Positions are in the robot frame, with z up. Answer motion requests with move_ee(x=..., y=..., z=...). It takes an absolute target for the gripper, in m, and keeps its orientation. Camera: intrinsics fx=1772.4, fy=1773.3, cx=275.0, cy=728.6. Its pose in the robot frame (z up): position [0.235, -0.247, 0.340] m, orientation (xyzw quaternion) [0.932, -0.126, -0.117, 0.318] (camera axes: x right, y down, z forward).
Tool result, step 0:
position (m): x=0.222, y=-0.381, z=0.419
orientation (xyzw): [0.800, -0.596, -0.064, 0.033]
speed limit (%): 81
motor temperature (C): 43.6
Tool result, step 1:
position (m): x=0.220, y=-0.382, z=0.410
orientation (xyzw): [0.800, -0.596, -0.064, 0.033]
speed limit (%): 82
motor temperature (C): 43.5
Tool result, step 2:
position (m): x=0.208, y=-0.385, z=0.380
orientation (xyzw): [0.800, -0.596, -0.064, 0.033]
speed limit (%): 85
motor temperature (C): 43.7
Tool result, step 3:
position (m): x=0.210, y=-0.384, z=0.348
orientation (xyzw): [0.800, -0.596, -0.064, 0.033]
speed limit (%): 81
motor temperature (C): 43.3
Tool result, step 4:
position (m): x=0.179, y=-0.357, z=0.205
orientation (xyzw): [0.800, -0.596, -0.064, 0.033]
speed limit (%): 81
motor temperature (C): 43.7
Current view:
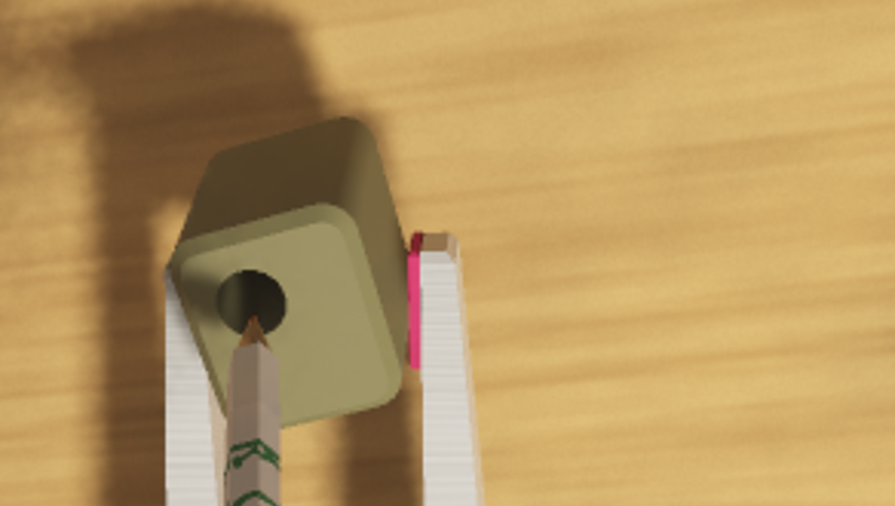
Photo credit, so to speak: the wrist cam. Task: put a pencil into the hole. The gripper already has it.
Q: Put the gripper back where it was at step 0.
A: move_ee(x=0.222, y=-0.381, z=0.419)
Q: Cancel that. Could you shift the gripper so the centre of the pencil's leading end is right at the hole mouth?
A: move_ee(x=0.179, y=-0.355, z=0.205)
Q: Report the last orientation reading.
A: [0.800, -0.596, -0.064, 0.033]
